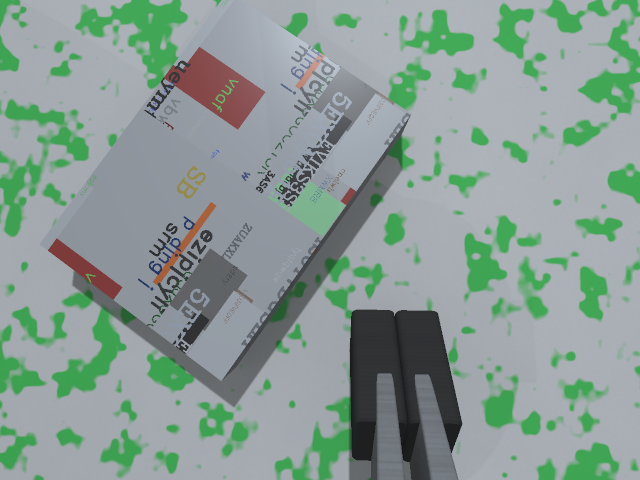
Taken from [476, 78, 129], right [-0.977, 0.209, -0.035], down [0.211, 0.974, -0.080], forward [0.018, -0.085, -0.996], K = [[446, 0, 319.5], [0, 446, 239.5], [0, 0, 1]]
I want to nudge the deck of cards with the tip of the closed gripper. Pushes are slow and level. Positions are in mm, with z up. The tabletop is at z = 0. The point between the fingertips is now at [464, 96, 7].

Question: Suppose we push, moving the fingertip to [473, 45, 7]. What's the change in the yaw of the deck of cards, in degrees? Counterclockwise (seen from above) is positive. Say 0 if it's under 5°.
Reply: 29

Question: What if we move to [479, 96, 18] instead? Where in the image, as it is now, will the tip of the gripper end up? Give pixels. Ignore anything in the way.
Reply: [338, 350]

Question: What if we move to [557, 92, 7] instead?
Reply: [55, 386]
